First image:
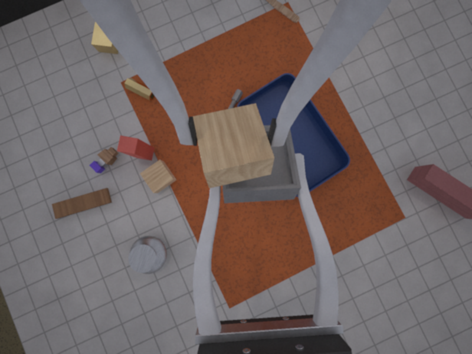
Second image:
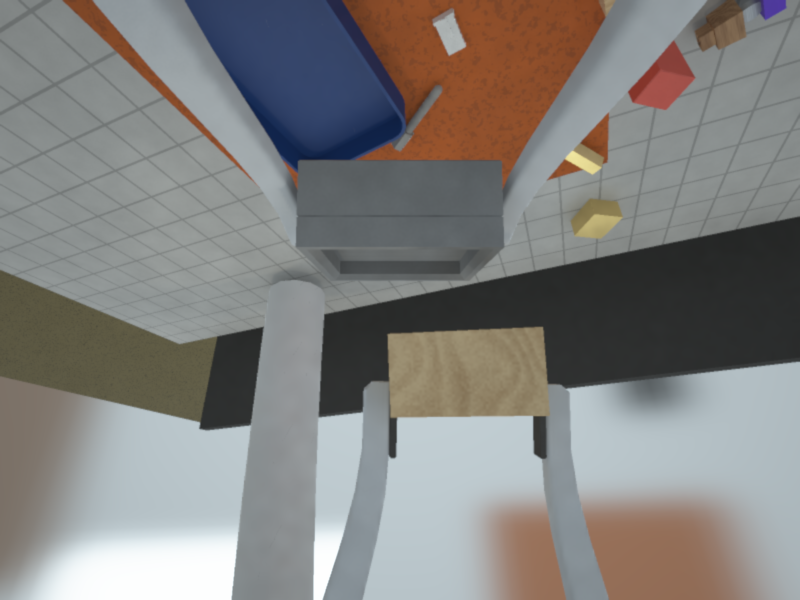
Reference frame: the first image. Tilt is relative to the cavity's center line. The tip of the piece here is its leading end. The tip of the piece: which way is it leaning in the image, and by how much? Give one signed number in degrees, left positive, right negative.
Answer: -2°

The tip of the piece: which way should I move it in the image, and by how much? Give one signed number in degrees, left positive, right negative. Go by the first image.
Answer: 2°

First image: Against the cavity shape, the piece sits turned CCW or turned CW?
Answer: CCW

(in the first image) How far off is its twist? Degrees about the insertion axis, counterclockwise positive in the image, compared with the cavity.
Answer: +10

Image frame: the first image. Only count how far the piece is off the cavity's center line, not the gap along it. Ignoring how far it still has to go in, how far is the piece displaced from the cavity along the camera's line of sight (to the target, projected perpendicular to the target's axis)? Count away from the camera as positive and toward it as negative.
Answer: -13 mm

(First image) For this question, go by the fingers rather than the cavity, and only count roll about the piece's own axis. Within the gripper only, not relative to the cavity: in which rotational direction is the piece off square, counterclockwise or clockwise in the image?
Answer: Counterclockwise

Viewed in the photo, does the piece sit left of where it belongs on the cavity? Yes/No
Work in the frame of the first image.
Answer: Yes
